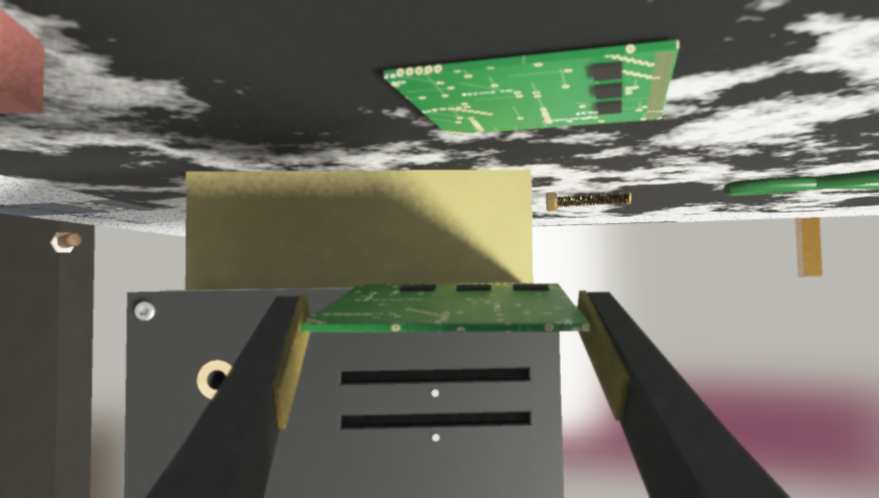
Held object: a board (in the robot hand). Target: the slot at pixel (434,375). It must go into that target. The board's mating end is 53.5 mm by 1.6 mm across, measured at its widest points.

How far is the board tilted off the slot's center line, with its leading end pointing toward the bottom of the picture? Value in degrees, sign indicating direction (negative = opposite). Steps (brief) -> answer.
Leading end at (457, 286)
50 mm back along its center line: (444, 320)
If it were straight, that would be at (474, 284)
The difference has a component of 36.0 px toward the bottom of the picture
At about 5.14 px/mm, that's 36.0 / 5.14 = 7.0 mm
Its rear end leans asin(7.0 / 50) = 8° that way, so its leading end points toward the top of the picture
Final answer: -8

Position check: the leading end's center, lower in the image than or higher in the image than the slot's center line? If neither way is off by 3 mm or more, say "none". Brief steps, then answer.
Leading end at (457, 286), slot at (434, 375)
Gap along the axis ≈ 17.6 mm
Pushed straight in, it lands at (453, 286)
Its miss has a component of 89.2 px toward the top of the picture
Scale that way ≈ 3.42 px/mm
Offset = 89.2 / 3.42 = 26.1 mm
Final answer: Higher

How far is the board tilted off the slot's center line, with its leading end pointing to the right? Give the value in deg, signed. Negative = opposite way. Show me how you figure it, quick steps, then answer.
Leading end at (457, 286)
50 mm back along its center line: (444, 320)
If it were straight, that would be at (474, 284)
The difference has a component of 29.6 px to the left
At about 5.11 px/mm, that's 29.6 / 5.11 = 5.8 mm
Its rear end leans asin(5.8 / 50) = 7° that way, so its leading end points to the right
Final answer: 7

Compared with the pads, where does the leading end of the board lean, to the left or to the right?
Right
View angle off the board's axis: 8 degrees
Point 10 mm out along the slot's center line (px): (436, 380)
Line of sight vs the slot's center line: 7 degrees
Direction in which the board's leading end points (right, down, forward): [0.08, -0.08, 0.99]
